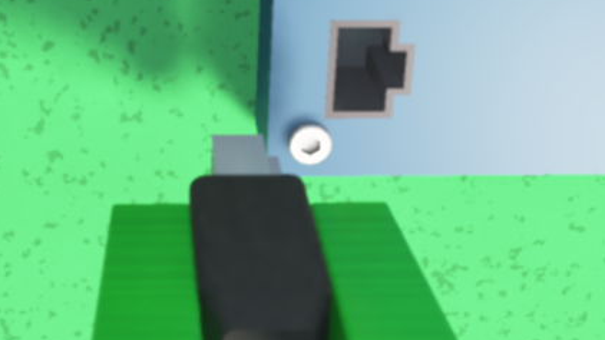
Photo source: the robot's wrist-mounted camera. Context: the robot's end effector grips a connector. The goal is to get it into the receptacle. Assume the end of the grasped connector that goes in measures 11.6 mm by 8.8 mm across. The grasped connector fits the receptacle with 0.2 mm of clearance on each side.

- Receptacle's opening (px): (361, 70)
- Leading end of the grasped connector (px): (235, 172)
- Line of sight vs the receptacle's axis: 26 deg
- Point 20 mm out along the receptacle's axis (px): (391, 139)
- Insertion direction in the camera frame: [0.00, -0.42, 0.91]
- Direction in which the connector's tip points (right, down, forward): [0.00, -0.42, 0.91]
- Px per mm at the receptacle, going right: 7.8
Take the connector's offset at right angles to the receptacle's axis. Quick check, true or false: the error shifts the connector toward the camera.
False
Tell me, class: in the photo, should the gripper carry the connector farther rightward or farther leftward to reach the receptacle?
It should carry it farther rightward.
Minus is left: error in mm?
-19.4 mm
